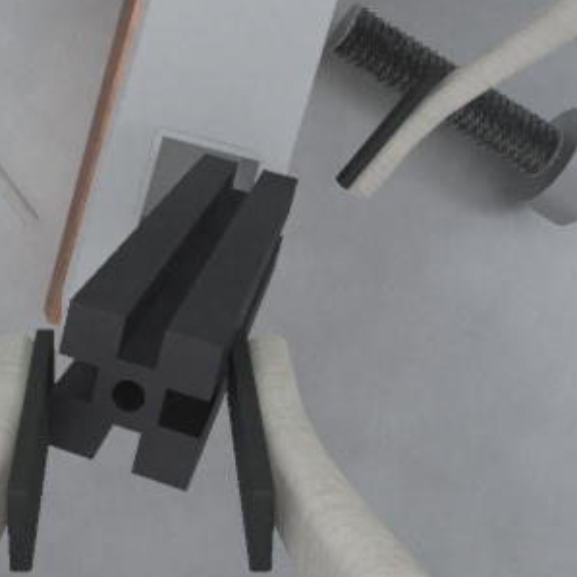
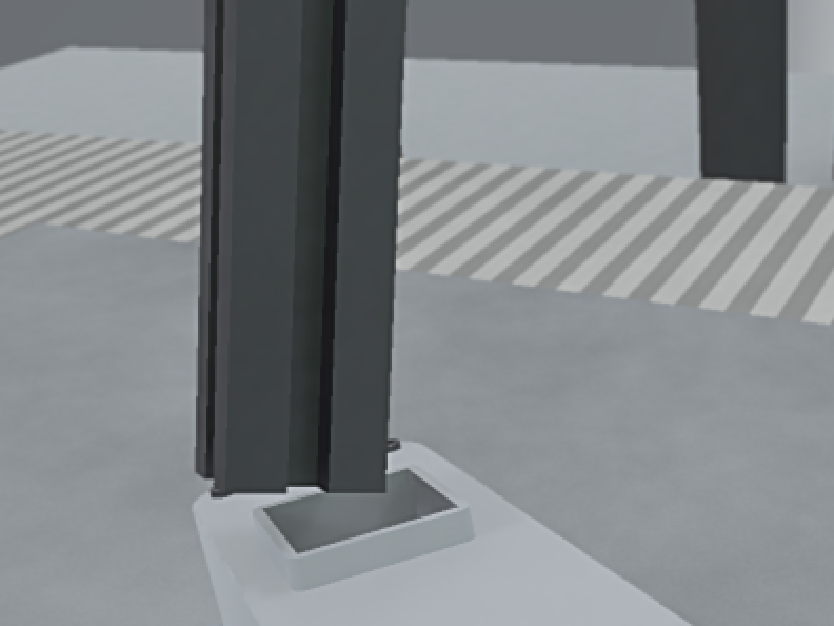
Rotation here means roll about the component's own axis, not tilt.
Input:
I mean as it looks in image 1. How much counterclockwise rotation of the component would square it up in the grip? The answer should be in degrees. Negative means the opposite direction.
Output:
12.8
